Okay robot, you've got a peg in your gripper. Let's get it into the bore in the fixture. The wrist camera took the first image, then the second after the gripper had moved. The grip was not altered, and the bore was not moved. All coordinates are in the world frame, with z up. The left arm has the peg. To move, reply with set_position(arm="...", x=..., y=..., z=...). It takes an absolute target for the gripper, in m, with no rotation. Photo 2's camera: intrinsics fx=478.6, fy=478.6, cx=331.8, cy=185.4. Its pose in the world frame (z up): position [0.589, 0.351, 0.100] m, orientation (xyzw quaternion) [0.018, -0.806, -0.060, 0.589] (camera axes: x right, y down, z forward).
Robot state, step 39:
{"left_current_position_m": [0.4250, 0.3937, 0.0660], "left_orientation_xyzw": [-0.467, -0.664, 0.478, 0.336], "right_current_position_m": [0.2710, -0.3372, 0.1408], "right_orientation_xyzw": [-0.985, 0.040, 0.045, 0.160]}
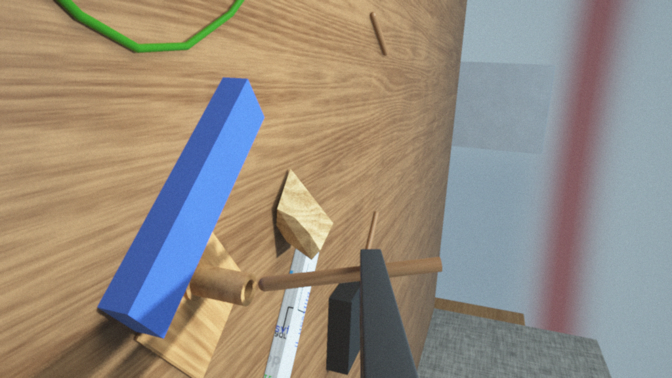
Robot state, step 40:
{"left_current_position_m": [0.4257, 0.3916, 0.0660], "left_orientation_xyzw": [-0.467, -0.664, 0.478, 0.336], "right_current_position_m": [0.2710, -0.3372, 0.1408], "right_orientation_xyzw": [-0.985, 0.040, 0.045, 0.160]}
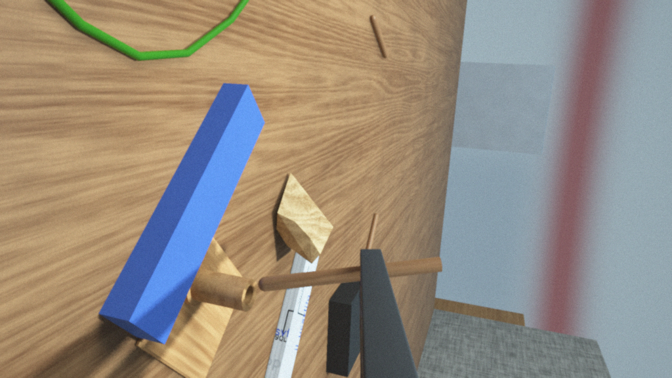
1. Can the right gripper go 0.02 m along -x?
set_position(arm="right", x=0.2510, y=-0.3372, z=0.1408)
